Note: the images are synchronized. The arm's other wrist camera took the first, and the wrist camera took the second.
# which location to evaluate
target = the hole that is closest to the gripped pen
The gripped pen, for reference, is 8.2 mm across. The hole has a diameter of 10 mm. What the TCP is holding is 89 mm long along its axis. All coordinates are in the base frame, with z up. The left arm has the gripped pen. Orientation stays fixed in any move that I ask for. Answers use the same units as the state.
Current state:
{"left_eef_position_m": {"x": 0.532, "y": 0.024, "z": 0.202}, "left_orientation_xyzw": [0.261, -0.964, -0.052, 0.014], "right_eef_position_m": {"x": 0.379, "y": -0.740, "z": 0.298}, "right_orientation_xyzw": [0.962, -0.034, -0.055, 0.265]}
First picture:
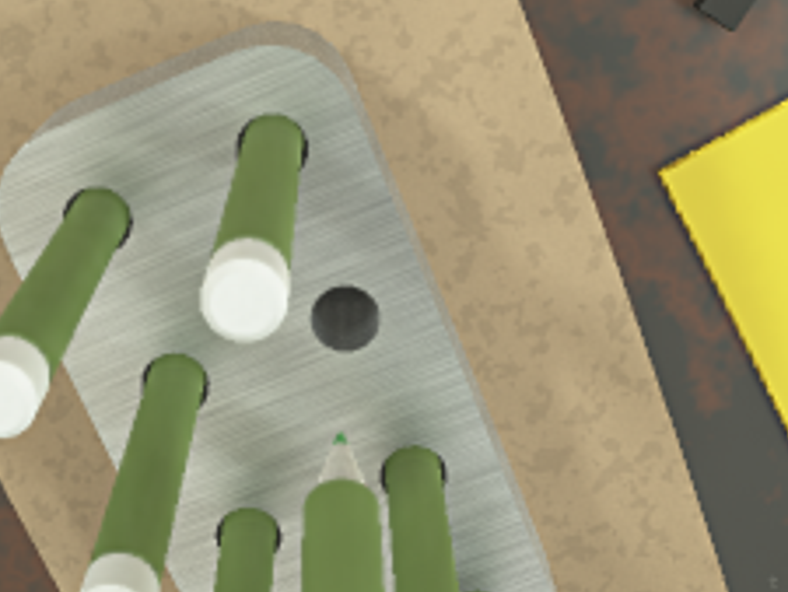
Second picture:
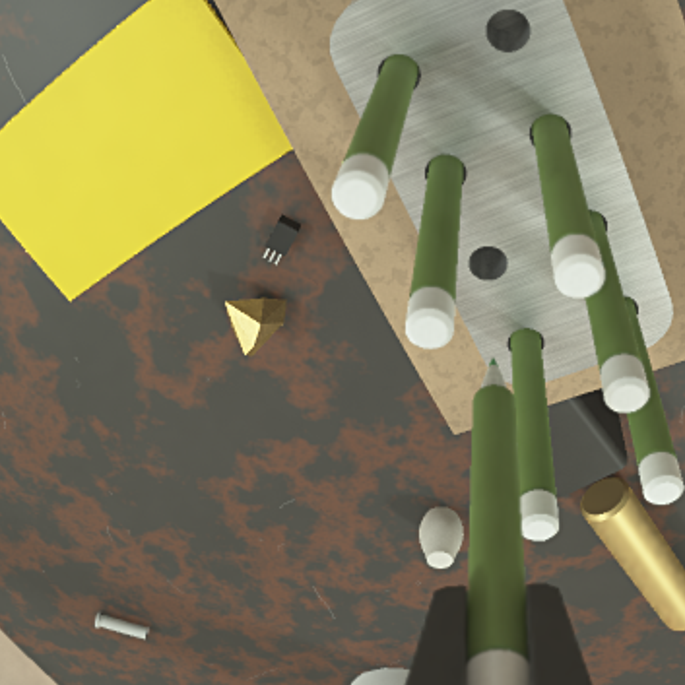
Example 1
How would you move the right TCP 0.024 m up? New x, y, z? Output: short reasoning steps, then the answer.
Now at {"x": 0.379, "y": -0.740, "z": 0.298}
Move by {"x": 0.000, "y": 0.000, "z": 0.024}
x: 0.379 + 0.000 = 0.379
y: -0.740 + 0.000 = -0.740
z: 0.298 + 0.024 = 0.322
Answer: {"x": 0.379, "y": -0.740, "z": 0.322}
